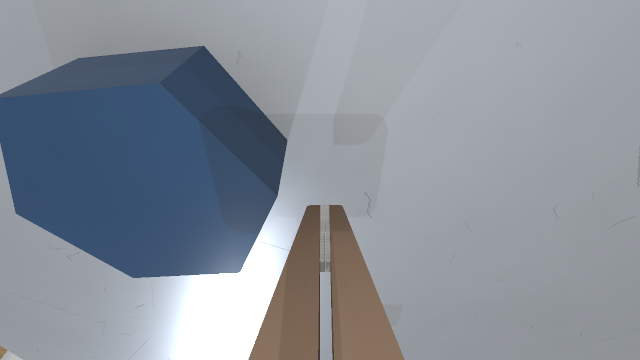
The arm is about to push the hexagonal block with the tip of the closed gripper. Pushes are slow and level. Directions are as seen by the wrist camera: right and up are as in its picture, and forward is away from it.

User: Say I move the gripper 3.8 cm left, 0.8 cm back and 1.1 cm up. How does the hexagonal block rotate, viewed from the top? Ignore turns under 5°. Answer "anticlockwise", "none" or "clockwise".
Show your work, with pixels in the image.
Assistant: The push goes from [324, 209] to [225, 181].
In the image, it goes mostly left.
The center of mass is at [165, 173]. Projected to the push's height, it's at [169, 167].
The push's line passes through the center of mass.
Pushing left, through the center of mass, slides it with almost no turn.
Answer: none

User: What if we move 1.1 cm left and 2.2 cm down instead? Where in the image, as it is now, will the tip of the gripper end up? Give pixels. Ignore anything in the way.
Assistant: [298, 263]

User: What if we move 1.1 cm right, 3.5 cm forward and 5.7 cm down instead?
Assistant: [344, 311]

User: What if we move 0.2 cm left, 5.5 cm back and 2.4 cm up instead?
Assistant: [321, 125]

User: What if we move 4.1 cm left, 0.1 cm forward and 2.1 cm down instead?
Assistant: [225, 260]
